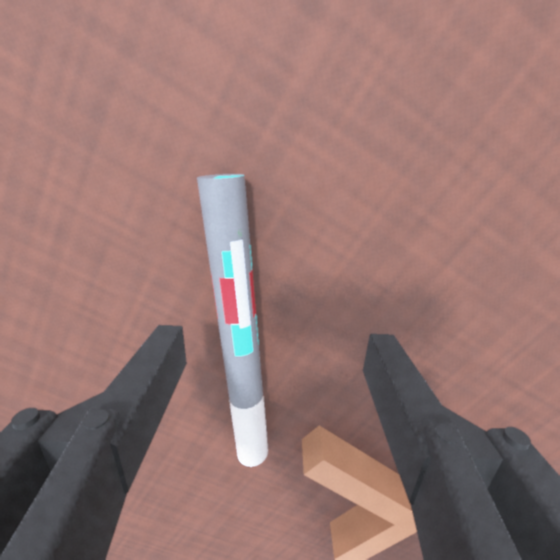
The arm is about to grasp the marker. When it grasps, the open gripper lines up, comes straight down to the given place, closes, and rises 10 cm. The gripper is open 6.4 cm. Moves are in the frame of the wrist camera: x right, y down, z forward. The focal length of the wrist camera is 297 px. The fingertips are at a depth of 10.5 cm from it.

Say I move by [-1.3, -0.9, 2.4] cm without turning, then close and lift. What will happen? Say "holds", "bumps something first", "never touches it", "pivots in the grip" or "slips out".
holds

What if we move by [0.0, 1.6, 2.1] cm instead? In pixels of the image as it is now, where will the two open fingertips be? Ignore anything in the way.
[200, 373] and [351, 380]

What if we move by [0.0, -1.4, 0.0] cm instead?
[186, 305] and [366, 312]

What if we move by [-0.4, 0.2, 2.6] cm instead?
[194, 337] and [339, 343]
